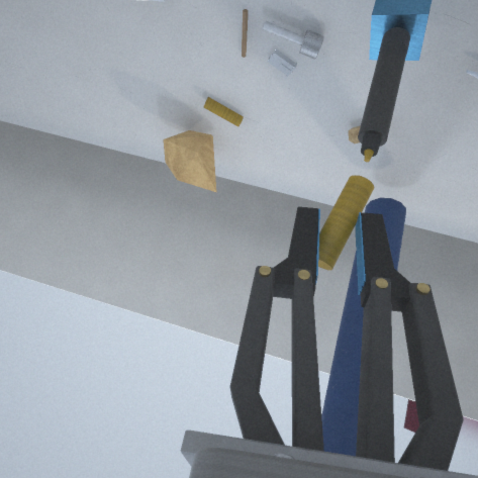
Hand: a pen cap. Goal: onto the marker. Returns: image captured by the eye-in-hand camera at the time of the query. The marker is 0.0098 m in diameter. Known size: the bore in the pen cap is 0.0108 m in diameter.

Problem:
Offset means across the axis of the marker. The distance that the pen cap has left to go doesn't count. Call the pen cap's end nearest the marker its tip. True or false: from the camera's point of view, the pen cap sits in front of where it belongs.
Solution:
True

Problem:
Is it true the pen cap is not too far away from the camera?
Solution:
Yes

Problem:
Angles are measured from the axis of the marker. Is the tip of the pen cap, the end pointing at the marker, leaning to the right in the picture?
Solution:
Yes

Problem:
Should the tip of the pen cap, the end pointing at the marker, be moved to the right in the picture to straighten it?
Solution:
No

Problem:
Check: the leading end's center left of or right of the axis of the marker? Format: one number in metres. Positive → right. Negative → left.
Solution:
0.000

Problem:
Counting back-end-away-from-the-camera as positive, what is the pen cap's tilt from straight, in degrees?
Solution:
3 degrees

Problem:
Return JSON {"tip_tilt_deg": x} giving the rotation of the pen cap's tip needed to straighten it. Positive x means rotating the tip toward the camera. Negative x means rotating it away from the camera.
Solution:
{"tip_tilt_deg": -3}
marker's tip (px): (366, 160)
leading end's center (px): (361, 182)
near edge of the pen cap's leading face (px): (363, 176)
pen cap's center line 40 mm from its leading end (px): (324, 254)
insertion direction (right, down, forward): [0.29, -0.91, 0.28]
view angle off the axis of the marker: 55°
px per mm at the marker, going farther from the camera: 1.1
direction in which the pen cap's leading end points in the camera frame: [0.48, -0.86, 0.18]
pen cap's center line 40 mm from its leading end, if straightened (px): (343, 259)
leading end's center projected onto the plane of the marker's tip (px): (370, 147)
